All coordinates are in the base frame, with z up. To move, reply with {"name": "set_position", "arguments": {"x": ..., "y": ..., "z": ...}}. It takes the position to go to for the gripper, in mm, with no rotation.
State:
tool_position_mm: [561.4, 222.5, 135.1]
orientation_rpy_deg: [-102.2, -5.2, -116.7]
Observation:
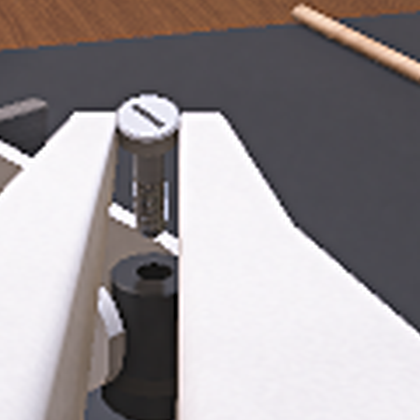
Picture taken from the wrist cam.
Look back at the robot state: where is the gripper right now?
[561.4, 222.5, 135.1]
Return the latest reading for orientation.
[-102.2, -5.2, -116.7]
